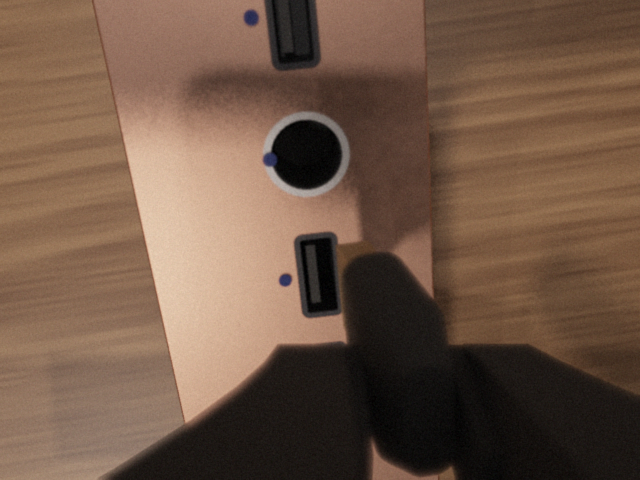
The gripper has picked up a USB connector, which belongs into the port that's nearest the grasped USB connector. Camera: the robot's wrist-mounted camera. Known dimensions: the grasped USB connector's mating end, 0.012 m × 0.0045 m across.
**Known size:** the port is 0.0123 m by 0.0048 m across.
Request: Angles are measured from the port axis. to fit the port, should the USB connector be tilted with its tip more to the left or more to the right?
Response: right
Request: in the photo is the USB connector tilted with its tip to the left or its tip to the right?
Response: left
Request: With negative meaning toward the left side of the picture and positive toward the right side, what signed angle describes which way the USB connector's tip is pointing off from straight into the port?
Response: -5°
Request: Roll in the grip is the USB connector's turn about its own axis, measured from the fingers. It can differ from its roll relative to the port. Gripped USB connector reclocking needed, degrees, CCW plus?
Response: -6°
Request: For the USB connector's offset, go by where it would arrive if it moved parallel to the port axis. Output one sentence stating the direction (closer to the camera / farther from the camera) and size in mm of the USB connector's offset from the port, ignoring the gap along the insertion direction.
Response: The USB connector is 2.9 mm closer to the camera.
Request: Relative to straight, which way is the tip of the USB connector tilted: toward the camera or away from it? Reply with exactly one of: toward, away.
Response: away
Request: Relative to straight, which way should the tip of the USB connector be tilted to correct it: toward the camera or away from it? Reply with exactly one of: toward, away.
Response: toward
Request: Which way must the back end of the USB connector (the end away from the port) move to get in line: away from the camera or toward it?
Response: Away from the camera
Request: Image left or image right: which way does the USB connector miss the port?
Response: Image right
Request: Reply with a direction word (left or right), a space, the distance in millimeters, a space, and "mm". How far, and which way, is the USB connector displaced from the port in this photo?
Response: right 4.8 mm
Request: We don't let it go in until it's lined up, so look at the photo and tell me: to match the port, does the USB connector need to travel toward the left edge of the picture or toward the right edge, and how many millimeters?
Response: Toward the left edge, 4.8 mm
